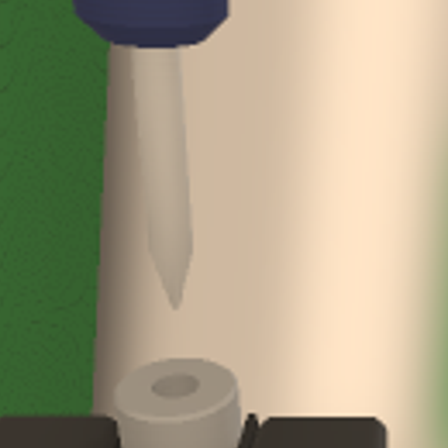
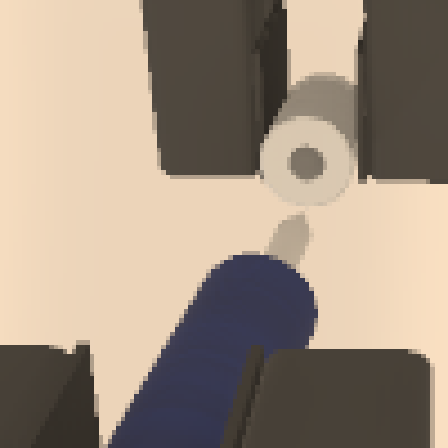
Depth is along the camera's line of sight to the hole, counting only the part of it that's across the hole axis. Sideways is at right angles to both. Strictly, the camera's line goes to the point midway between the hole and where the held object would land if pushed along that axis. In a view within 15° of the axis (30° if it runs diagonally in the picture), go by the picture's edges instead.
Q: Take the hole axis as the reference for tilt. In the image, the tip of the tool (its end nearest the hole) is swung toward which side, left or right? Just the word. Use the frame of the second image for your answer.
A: right
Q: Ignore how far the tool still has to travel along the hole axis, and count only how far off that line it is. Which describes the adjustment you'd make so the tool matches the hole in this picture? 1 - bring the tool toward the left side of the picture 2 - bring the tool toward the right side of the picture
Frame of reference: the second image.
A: 1
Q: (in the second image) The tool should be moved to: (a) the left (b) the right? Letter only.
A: a
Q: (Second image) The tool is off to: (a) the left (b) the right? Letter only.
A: b
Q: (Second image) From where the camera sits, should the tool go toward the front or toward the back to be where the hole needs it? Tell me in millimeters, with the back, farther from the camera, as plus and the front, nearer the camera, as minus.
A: -4 mm
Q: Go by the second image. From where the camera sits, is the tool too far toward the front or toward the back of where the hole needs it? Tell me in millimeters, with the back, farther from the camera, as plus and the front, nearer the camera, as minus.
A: +4 mm
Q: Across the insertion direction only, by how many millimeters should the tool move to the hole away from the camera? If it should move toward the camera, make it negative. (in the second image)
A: -4 mm
